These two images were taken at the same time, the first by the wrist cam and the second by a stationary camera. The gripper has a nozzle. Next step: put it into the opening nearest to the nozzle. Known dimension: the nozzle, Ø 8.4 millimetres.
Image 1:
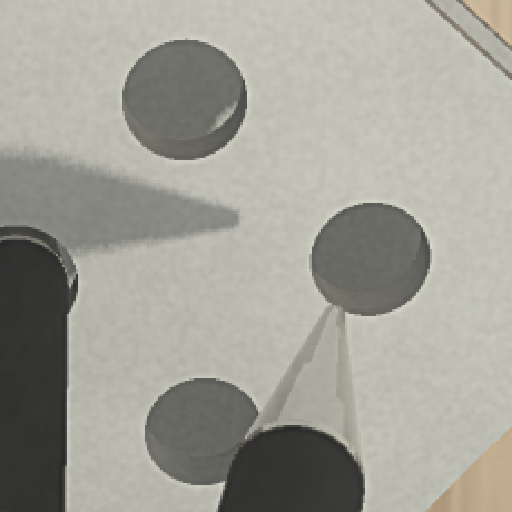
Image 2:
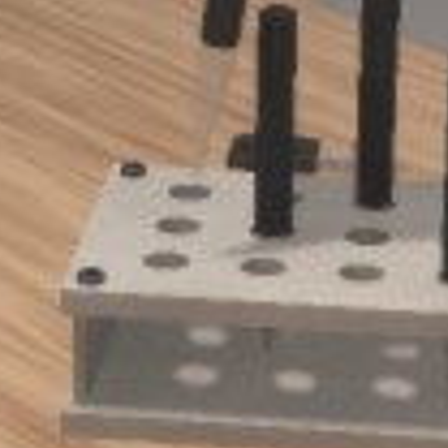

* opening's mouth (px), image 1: [370, 259]
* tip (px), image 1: [334, 315]
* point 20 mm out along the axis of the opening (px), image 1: [404, 353]
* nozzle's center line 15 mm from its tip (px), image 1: [315, 397]
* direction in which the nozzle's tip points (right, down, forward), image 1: [0.12, -0.36, 0.92]
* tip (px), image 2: [195, 173]
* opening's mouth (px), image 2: [166, 261]
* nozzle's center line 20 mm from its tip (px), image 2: [212, 81]
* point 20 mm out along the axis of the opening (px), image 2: [167, 172]
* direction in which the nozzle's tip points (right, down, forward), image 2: [-0.16, 0.96, 0.21]
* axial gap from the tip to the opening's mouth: 19.5 mm
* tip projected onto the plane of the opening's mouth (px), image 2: [194, 260]
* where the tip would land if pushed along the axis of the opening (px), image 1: [308, 227]
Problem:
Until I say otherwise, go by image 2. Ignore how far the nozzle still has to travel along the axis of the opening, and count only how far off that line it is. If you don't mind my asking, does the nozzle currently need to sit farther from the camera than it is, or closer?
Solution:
closer
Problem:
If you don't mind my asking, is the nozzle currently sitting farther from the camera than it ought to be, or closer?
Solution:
farther
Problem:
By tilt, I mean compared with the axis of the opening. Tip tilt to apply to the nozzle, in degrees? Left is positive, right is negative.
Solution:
-9°
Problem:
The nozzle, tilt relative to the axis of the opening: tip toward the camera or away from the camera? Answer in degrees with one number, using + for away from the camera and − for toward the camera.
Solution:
-6
